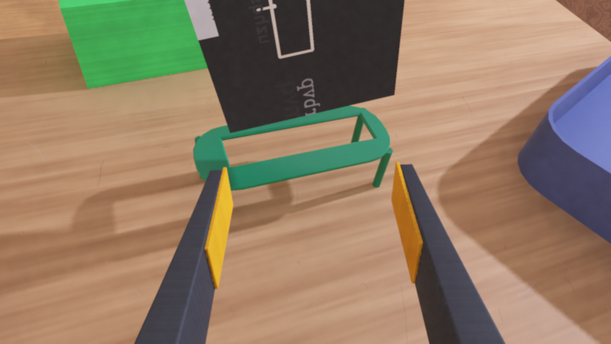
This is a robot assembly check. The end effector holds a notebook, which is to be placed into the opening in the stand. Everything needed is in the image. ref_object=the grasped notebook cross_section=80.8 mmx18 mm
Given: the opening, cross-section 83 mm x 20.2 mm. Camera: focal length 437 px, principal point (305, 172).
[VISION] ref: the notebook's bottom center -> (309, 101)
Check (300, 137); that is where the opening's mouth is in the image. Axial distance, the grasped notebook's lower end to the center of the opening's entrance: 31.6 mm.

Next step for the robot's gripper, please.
Tilt the notebook's top 10.3 degrees to the right and 5.4 degrees away from the viewer, pivoting on its bottom. Turn it 6.8 degrees anticlockwise, as seen from its top. Move the notebook 2.0 mm to the left and 6.1 mm away from the viewer. Then guide it straight in.
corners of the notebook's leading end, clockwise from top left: (225, 107), (382, 71), (394, 95), (230, 133)
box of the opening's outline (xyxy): [221, 113, 374, 165]
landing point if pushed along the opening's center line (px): (302, 146)
